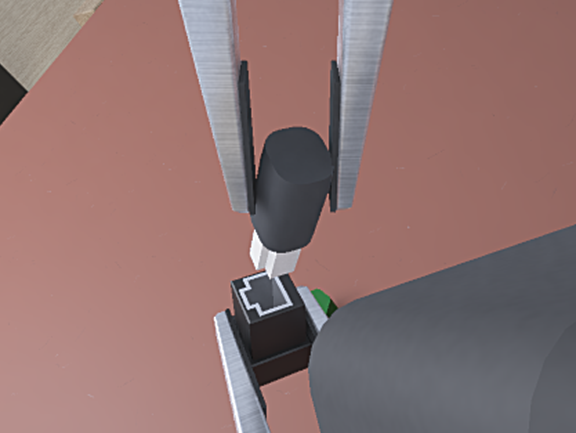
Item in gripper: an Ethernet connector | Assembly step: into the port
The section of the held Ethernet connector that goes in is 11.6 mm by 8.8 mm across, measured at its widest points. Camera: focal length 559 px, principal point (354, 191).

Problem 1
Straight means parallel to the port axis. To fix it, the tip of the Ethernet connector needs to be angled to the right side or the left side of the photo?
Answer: It needs to be angled to the right side.

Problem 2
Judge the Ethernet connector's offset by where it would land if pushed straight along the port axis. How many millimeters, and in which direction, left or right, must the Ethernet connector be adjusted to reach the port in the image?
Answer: 2.2 mm, left

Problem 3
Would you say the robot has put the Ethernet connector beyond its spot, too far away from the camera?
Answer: Yes

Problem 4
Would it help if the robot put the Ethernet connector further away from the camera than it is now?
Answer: No

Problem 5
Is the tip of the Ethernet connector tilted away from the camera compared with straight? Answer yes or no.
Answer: yes
